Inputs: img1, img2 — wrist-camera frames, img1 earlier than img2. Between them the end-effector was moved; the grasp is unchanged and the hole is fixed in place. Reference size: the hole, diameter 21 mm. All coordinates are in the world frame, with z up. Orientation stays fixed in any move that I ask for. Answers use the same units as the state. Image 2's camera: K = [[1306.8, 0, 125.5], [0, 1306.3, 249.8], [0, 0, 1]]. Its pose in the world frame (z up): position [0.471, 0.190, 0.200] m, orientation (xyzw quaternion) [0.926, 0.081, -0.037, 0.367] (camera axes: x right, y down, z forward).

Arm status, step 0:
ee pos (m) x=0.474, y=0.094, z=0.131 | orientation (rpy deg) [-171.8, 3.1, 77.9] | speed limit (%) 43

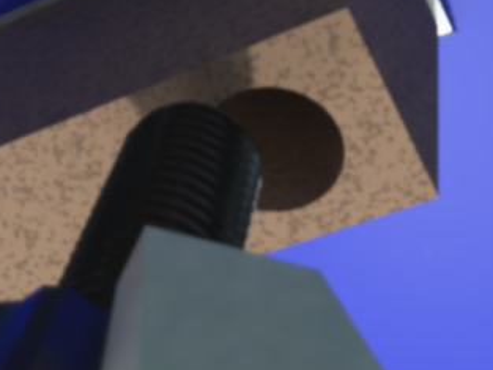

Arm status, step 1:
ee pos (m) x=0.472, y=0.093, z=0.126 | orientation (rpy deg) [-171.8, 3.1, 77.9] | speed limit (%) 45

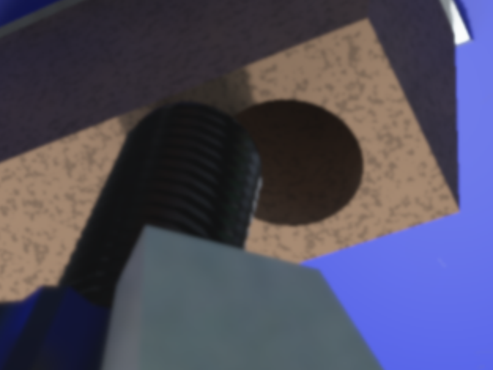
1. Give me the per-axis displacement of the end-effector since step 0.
x=-0.002, y=-0.001, z=-0.005
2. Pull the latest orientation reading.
[-171.8, 3.1, 77.9]
